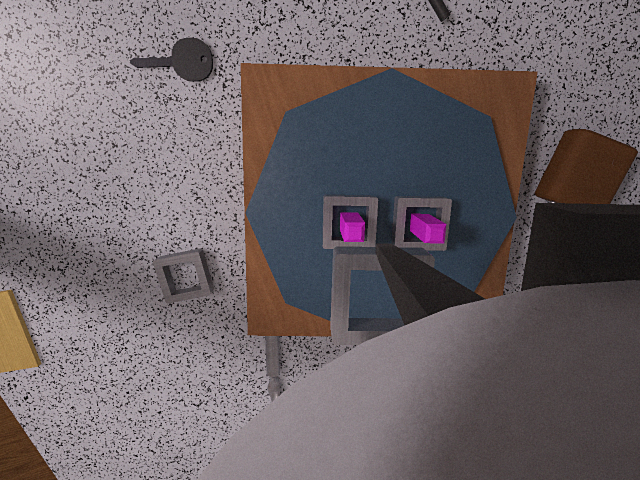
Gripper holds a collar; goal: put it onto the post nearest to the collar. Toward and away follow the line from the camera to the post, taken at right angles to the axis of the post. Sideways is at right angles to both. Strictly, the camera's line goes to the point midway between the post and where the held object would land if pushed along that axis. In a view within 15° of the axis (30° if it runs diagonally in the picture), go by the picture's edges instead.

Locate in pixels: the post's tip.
(355, 233)
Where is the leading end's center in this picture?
(376, 290)
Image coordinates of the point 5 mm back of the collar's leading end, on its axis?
(379, 296)
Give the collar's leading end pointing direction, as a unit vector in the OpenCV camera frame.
[-0.03, -0.23, 0.97]
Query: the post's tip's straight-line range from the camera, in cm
18.5 cm
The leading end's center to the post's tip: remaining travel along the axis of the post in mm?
64.2 mm
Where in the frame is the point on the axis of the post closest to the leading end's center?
(377, 277)
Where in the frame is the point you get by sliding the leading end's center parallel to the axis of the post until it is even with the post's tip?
(354, 241)
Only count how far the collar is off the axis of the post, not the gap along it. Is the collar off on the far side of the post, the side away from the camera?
Yes
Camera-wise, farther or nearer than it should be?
Farther
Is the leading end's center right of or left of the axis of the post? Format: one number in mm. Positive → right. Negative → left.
-2.3
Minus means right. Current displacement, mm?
2.3 mm
